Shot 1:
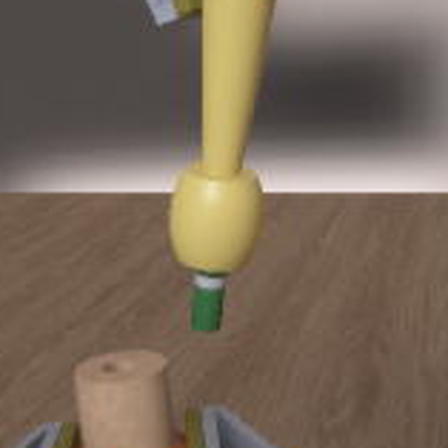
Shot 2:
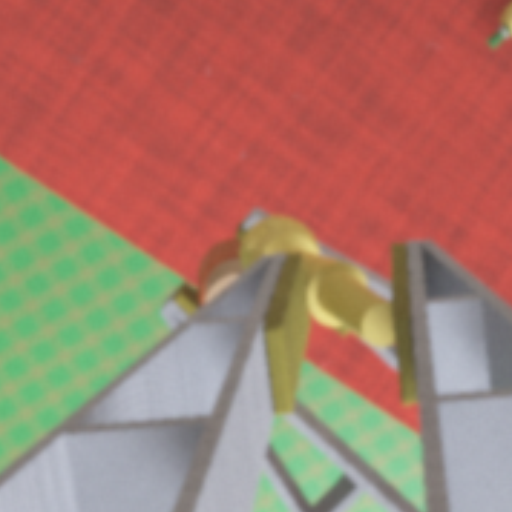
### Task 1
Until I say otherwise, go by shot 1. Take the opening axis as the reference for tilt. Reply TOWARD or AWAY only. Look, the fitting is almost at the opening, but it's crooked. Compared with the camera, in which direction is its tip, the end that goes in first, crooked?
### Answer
AWAY
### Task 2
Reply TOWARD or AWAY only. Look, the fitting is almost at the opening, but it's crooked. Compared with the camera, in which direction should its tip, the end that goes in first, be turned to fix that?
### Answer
TOWARD
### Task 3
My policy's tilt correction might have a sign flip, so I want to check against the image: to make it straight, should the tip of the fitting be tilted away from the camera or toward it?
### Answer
The tip should be tilted toward the camera.
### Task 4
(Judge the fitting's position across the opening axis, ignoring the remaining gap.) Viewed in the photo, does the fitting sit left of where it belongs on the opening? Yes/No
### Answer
No
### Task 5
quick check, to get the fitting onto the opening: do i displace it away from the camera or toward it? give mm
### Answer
toward the camera, 7.4 mm
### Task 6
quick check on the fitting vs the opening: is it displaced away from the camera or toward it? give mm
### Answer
away from the camera, 7.4 mm
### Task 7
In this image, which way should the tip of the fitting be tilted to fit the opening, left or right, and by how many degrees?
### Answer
Right, 11 degrees
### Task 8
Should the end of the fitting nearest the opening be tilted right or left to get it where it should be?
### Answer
right
